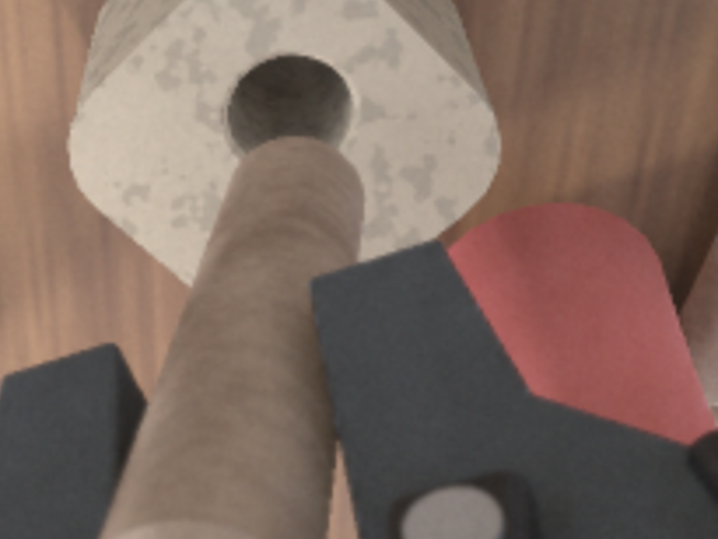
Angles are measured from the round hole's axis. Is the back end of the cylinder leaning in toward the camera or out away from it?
toward
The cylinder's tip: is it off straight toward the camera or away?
Away, by 8°.
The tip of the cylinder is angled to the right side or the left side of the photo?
It is angled to the right side.
